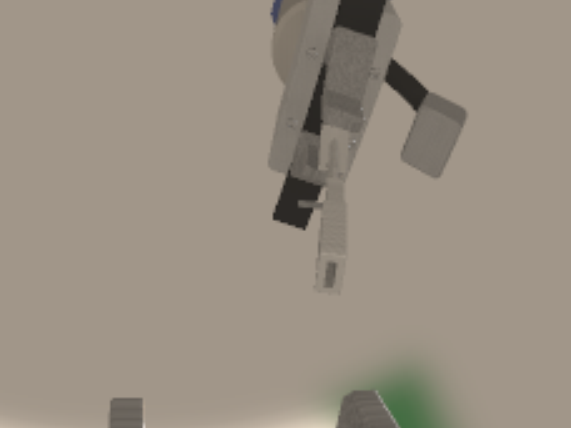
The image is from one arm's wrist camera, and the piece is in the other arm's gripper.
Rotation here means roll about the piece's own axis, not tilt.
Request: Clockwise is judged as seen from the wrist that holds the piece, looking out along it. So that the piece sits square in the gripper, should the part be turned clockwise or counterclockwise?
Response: Counterclockwise

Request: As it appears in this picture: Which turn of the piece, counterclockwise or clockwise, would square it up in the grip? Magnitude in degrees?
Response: Clockwise, 14 degrees
